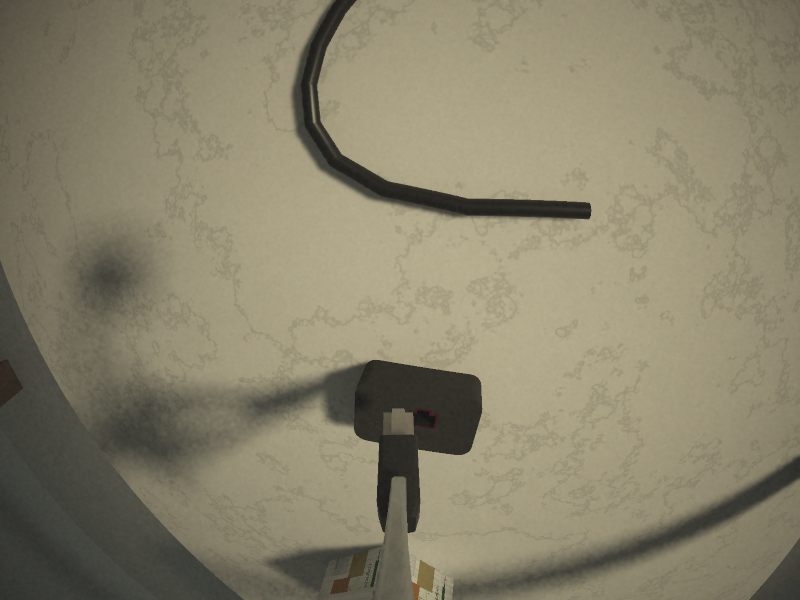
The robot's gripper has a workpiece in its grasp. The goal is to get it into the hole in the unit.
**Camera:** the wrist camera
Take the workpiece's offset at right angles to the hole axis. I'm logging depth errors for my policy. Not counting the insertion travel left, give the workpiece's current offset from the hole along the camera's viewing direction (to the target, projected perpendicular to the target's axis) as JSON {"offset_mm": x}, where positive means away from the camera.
{"offset_mm": -17.0}

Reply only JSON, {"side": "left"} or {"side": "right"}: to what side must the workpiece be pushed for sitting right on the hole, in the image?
{"side": "right"}

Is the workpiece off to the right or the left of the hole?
It's off to the left.

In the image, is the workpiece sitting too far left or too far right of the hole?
Left

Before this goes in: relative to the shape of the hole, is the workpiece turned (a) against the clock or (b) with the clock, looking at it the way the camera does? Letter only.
a

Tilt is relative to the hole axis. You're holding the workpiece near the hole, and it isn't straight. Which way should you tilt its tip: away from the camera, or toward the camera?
away

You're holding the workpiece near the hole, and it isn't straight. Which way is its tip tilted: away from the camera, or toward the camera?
toward

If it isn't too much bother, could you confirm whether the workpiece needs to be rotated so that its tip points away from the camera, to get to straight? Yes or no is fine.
Yes

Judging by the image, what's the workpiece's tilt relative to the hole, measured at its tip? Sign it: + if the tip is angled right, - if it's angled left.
-9°

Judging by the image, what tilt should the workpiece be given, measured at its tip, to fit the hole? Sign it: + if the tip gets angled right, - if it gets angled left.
9°

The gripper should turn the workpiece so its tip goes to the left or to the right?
So the tip goes to the right.
